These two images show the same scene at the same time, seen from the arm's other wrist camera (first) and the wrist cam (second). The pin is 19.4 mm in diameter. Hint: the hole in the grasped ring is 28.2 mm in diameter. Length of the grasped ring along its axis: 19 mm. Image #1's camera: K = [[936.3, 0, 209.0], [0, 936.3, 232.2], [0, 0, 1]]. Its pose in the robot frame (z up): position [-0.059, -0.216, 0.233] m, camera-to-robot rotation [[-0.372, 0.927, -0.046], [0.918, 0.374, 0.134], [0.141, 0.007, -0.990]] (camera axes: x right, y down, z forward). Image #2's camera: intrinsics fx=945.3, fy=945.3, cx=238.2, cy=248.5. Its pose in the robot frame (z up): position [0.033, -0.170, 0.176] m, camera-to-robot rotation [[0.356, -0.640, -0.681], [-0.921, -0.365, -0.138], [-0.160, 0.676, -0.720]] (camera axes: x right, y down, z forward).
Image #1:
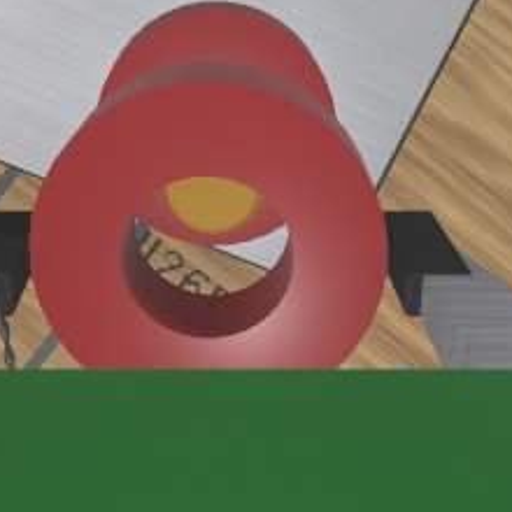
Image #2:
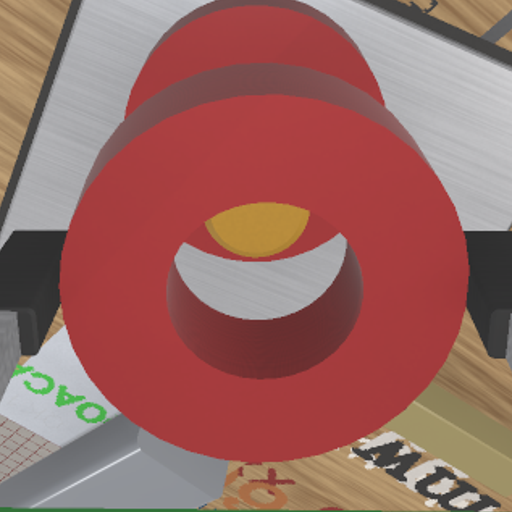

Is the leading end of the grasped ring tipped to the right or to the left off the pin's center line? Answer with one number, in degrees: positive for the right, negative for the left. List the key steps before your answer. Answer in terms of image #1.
Leading end at (211, 222)
10 mm back along its center line: (209, 241)
If it were straight, that would be at (211, 243)
The difference has a component of 2.2 px to the left
At about 5.83 px/mm, that's 2.2 / 5.83 = 0.4 mm
Its tail end leans asin(0.4 / 10) = 2° that way, so its leading end points to the right
Final answer: +2

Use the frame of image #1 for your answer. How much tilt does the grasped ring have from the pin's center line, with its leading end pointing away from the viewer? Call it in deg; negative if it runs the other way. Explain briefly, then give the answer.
If it were straight, the grasped ring would be seen about 20° from end-on
It's seen about 19° from end-on
Its tail end leans 20 - 19 = 1° toward the viewer, so its leading end points away from the viewer
Final answer: +1

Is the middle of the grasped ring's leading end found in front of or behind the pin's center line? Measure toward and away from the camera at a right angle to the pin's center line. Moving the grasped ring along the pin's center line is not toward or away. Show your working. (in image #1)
Image #1: leading end at (211, 222), pin at (215, 190)
Image #2: leading end at (259, 242), pin at (255, 210)
Let g be the gap along the axis, d the offset away from image #1's camera, and s the offset to the right in image #1
s ≈ -0.6 mm
In image #1 it looks 5.9 mm out along the axis: 0.31 g + 0.95 d = 5.9
In image #2 it looks 5.1 mm out along the axis: 0.35 g - 0.94 d - 0.01 s = 5.1
Solving: g = 16.6 mm, d = 0.8 mm
Final answer: Behind
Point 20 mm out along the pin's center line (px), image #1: (214, 225)
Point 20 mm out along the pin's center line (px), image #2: (256, 254)
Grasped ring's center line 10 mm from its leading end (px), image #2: (262, 268)
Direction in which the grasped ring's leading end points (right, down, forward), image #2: [-0.02, -0.41, 0.91]
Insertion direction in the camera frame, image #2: [0.02, -0.39, 0.92]
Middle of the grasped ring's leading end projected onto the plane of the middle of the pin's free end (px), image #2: (259, 206)
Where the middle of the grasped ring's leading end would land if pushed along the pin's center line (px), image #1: (212, 194)

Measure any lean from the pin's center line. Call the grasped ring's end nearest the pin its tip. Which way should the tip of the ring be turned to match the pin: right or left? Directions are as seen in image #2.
Right
